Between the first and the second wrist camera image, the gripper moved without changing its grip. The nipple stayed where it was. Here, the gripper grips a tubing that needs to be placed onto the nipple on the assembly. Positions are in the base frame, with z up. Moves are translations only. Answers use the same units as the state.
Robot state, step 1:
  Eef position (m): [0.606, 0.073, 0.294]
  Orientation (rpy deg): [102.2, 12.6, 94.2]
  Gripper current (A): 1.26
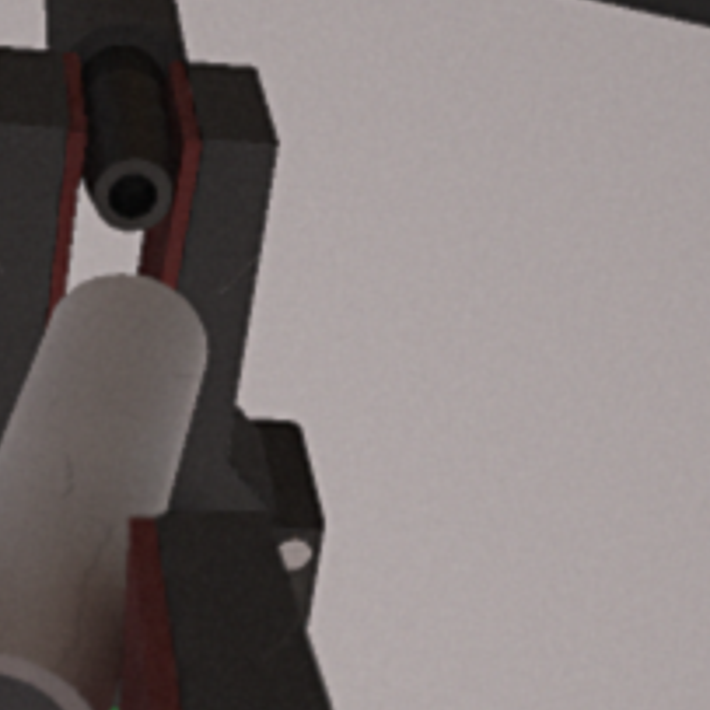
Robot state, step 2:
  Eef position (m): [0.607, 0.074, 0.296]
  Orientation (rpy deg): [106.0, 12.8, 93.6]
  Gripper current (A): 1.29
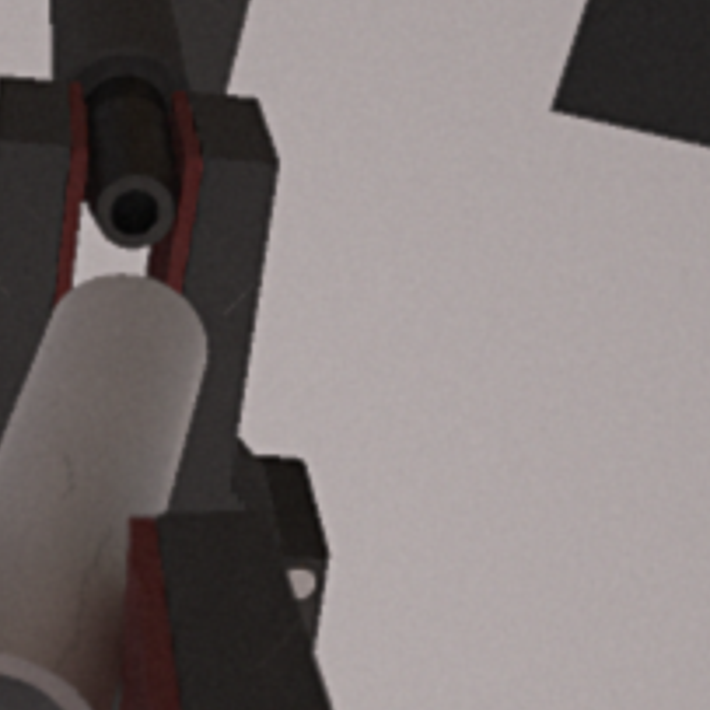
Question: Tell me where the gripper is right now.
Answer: [0.607, 0.074, 0.296]
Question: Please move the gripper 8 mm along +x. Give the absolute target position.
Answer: [0.615, 0.074, 0.296]
